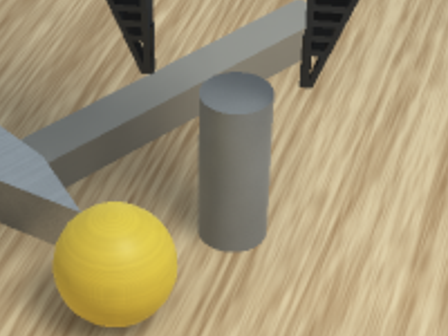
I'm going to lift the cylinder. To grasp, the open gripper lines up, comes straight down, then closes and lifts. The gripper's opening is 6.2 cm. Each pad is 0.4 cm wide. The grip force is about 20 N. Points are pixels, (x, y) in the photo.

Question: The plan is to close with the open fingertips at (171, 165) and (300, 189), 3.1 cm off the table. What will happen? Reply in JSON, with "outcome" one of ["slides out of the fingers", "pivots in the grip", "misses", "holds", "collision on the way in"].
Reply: {"outcome": "holds"}
